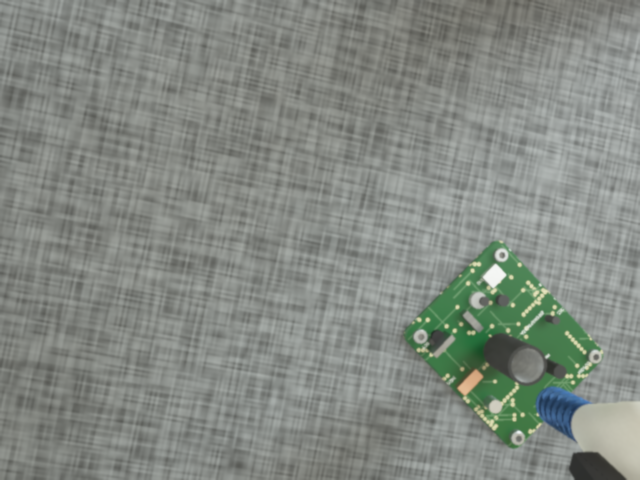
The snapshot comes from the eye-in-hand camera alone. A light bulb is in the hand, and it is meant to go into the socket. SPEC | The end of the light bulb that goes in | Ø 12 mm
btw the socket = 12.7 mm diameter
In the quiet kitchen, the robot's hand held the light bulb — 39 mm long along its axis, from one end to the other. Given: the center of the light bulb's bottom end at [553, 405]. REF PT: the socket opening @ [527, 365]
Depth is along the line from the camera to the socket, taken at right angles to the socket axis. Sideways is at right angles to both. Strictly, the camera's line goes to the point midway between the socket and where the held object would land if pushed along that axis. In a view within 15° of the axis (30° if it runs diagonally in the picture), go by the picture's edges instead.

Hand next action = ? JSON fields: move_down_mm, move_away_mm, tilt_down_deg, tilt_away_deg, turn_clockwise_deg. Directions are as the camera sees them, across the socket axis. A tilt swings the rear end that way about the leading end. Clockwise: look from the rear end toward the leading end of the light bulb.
{"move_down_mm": -7.3, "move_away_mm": 2.3, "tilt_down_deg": 4, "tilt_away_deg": 6, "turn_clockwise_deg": 0}
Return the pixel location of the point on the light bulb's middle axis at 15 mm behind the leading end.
[605, 434]
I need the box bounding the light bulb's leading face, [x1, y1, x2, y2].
[534, 386, 571, 424]
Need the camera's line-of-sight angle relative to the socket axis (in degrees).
46 degrees
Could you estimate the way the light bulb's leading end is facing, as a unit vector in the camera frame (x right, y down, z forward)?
[-0.01, 0.11, 0.99]
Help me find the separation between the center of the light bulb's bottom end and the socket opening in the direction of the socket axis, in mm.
15.4 mm
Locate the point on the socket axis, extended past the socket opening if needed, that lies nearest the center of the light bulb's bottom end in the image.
[570, 388]
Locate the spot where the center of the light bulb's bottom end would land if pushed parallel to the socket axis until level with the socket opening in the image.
[513, 379]
